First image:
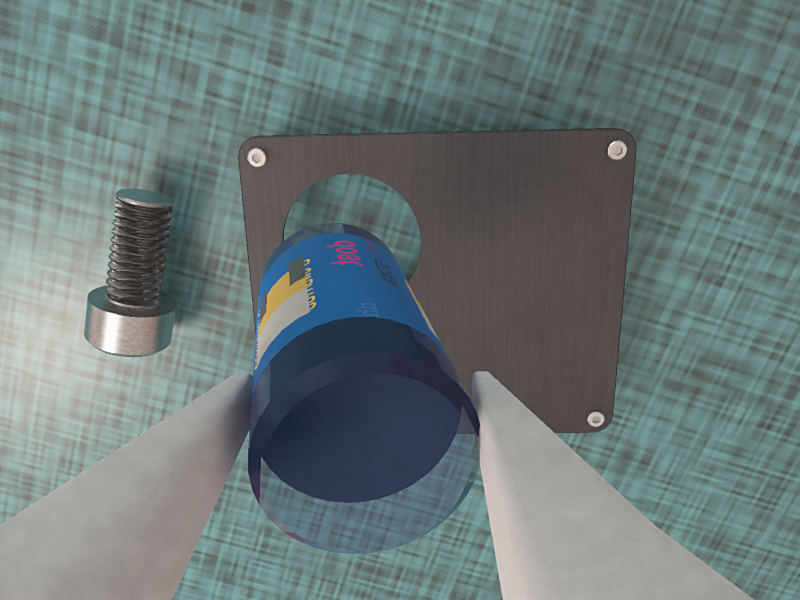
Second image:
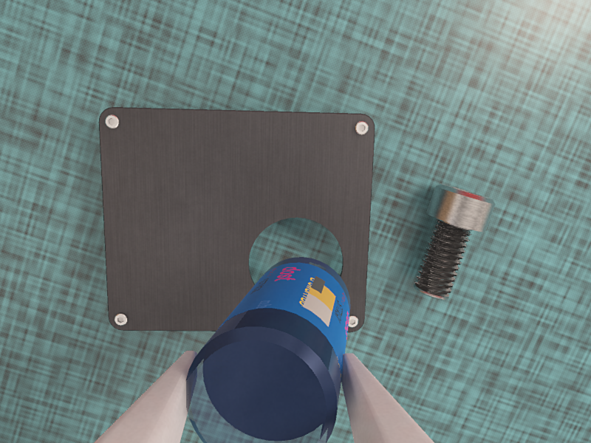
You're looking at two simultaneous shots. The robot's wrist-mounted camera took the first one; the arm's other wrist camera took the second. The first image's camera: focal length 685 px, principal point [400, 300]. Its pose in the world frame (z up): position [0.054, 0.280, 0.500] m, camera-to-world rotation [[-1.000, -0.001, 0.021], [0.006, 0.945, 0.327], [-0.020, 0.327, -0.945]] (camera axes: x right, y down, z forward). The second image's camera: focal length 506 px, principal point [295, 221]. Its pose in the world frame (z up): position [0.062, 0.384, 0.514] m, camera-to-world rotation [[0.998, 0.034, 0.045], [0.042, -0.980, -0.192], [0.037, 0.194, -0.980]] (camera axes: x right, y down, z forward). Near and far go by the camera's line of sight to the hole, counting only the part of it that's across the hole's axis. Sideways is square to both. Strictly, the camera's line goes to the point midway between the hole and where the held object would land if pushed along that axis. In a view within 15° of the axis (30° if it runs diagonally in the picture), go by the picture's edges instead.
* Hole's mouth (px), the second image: [296, 264]
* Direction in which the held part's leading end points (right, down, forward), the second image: [0.15, -0.15, 0.98]
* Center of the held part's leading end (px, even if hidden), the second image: [302, 302]
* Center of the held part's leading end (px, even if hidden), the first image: [331, 289]
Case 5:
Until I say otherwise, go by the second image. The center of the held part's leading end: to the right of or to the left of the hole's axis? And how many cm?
0.04 cm right
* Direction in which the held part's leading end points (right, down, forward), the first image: [-0.17, -0.36, 0.92]
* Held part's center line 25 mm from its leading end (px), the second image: [290, 329]
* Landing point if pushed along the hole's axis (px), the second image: [297, 265]
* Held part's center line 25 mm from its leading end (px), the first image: [341, 335]
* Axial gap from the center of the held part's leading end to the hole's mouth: 4.30 cm
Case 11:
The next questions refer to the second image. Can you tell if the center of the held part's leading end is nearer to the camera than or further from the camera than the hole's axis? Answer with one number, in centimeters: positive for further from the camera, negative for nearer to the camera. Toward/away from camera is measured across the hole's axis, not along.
0.07
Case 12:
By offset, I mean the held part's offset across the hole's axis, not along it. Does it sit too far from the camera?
Yes.
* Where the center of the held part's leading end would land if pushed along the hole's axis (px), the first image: [349, 241]
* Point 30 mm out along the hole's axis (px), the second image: [299, 287]
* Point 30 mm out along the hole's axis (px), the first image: [340, 275]
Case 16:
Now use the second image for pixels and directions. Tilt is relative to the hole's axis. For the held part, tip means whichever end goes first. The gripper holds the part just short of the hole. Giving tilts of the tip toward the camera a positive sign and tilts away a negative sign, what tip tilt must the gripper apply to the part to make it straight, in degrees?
+4.1°
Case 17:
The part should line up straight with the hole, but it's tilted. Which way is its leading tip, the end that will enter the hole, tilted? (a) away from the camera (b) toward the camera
a
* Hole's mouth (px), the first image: [351, 243]
